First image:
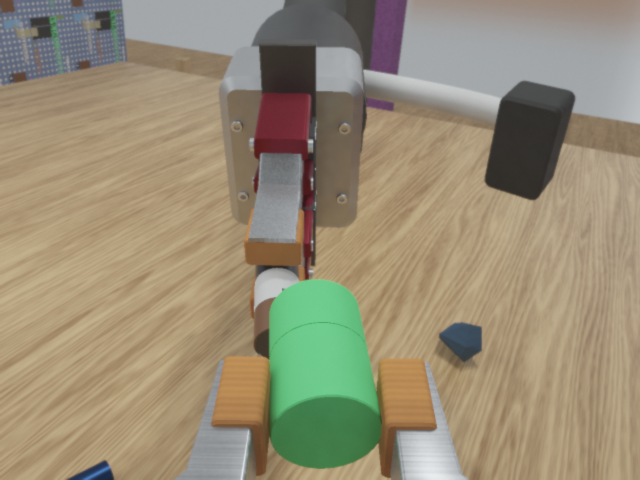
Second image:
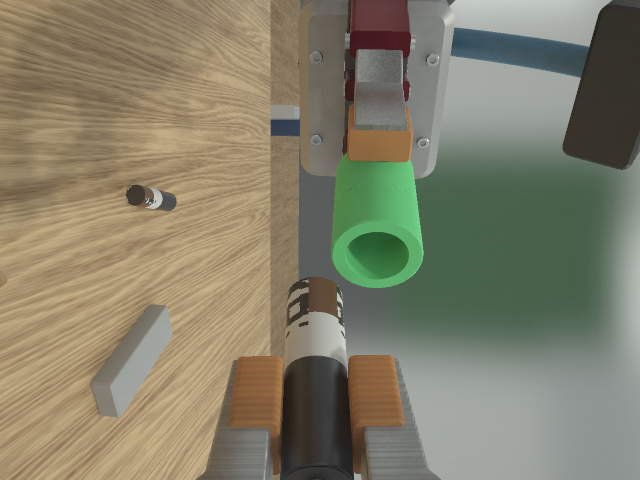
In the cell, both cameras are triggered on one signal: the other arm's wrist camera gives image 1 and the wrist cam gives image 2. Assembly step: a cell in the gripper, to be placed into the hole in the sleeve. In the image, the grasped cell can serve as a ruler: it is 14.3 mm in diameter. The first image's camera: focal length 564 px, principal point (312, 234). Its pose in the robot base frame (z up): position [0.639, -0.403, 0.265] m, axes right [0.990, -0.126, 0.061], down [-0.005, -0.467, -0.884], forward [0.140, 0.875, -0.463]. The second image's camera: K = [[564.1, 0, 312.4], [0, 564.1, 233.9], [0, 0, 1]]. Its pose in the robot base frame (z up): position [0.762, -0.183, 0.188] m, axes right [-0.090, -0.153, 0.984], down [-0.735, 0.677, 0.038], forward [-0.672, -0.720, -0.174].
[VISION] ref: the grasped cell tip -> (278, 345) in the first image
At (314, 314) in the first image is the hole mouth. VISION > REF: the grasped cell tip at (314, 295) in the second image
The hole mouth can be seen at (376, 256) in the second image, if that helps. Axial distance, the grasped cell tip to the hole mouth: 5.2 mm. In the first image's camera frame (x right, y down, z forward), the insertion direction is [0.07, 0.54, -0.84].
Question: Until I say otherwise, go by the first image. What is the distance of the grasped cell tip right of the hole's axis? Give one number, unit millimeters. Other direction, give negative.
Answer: -10.1

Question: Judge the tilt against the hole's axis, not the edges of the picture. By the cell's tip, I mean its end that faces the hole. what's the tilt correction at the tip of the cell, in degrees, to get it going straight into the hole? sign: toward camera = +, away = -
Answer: +4°

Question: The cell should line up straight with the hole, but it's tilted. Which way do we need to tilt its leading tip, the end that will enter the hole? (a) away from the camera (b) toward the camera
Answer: b

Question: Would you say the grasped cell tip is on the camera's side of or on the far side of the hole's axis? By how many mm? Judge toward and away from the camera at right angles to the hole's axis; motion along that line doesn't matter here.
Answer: far side, 15.2 mm

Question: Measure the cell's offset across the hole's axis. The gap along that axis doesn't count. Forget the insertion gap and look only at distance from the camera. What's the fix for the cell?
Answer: Move it toward the camera.
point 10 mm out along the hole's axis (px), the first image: (311, 290)
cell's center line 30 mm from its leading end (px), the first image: (277, 274)
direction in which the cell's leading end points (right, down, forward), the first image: [0.06, 0.61, -0.79]
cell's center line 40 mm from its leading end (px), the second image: (316, 436)
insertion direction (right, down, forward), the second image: [0.07, -0.64, 0.77]
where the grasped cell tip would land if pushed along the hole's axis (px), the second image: (316, 281)
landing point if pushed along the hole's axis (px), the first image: (279, 358)
